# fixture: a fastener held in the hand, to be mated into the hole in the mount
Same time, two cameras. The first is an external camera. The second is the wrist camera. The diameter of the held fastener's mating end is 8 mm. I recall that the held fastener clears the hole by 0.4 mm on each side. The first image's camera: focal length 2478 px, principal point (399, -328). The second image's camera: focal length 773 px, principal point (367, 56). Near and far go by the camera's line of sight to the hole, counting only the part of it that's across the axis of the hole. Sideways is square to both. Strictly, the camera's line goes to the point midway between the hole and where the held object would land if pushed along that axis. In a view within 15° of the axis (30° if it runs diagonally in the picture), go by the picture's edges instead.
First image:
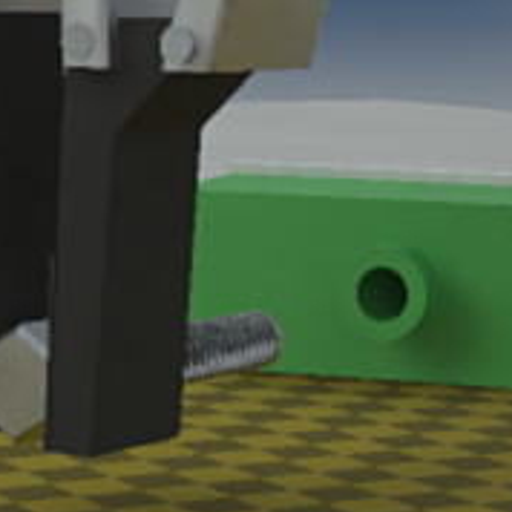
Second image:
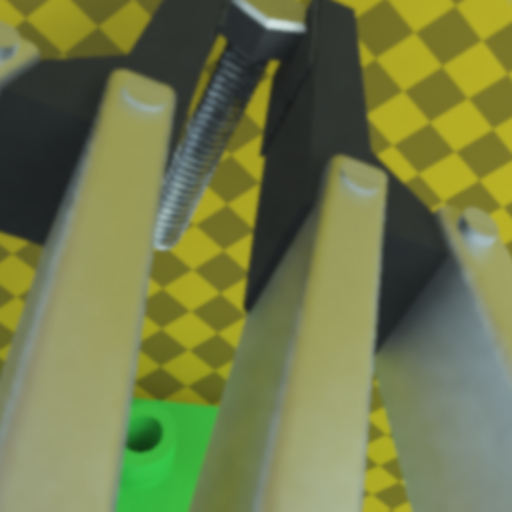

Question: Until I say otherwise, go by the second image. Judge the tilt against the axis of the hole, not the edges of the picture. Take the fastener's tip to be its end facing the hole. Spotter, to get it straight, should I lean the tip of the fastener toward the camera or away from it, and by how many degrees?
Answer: Toward the camera, 3°
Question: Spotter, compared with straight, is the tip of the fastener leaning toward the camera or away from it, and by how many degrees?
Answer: Away from the camera, 3°
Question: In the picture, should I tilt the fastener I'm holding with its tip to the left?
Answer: No
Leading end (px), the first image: (260, 339)
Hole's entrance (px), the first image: (382, 294)
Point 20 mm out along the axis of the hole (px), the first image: (344, 309)
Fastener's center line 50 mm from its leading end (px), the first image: (25, 383)
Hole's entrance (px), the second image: (142, 433)
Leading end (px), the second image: (159, 233)
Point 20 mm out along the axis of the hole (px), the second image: (147, 372)
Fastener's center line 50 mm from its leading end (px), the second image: (267, 12)
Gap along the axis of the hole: 59 mm
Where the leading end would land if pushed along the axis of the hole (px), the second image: (141, 437)
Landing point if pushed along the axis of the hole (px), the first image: (382, 289)
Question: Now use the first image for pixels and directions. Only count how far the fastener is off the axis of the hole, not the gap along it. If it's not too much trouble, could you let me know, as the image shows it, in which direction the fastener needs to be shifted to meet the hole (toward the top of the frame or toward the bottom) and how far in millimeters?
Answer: Toward the bottom of the frame, 1 mm
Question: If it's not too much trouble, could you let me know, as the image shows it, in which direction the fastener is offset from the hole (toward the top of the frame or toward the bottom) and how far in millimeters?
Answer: Toward the top of the frame, 1 mm
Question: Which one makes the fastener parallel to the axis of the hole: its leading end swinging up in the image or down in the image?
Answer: Up
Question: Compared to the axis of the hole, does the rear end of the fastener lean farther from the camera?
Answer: Yes
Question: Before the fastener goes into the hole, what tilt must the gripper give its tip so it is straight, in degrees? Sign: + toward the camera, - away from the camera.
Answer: -14°
